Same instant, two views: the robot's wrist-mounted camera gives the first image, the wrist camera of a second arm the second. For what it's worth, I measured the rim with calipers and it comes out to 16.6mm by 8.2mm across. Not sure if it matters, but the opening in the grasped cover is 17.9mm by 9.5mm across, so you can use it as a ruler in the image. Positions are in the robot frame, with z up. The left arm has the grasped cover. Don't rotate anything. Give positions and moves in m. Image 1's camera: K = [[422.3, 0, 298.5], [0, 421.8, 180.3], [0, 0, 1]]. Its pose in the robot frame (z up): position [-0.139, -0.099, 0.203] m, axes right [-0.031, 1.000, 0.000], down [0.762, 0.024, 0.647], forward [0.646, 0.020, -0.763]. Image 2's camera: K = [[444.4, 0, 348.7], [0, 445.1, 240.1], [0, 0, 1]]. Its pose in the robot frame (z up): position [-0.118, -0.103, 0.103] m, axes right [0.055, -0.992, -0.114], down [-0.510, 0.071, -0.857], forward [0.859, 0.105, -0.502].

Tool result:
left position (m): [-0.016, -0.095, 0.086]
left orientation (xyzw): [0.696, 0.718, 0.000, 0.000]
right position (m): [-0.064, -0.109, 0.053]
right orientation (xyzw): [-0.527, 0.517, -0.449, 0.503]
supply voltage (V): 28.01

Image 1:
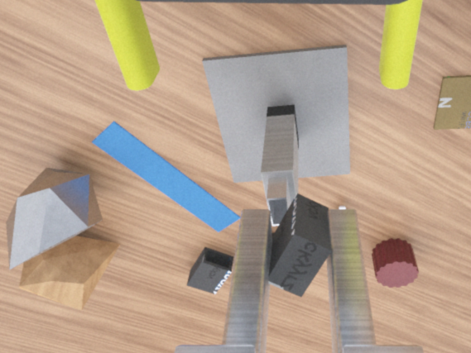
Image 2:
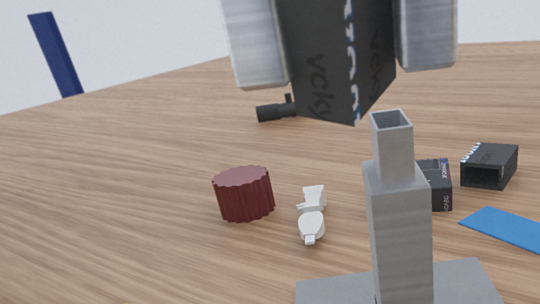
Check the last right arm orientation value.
[-0.527, 0.517, -0.449, 0.503]
